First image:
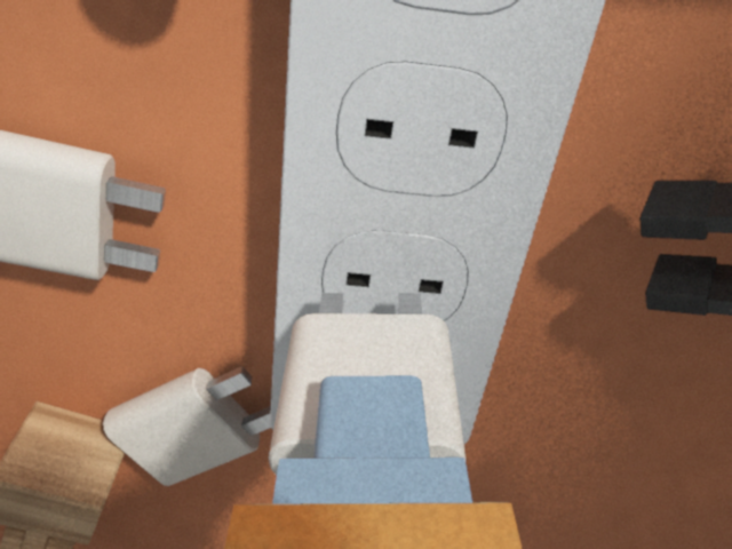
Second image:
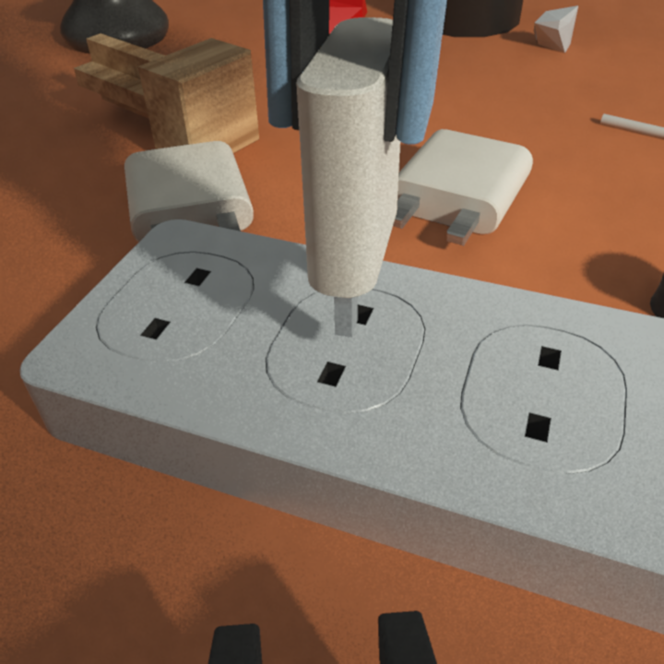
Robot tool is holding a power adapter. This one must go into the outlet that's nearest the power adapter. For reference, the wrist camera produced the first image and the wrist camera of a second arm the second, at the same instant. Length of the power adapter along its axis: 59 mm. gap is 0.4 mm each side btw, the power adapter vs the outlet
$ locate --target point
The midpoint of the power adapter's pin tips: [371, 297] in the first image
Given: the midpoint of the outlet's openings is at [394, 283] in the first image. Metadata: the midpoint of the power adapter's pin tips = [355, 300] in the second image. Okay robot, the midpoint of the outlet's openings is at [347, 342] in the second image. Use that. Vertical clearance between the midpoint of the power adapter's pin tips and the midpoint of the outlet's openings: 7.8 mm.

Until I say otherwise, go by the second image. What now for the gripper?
Tilt the power adapter's back end 2 degrees closer to the camera, pivoting on its tip. Roll it 7 degrees clockwise, as seen from its back end. Move the power adapter 2 mm left and 7 mm closer to the camera. Then guide it straight in.
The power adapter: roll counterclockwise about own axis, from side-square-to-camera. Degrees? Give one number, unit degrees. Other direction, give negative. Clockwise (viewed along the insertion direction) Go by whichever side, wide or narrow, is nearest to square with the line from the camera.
-11
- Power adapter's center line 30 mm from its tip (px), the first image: [369, 369]
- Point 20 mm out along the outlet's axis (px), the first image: [398, 324]
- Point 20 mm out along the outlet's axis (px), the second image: [347, 278]
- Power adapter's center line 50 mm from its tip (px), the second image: [355, 97]
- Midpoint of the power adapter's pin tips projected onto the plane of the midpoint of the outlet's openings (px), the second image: [355, 323]
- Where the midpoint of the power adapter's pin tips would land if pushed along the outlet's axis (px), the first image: [370, 282]
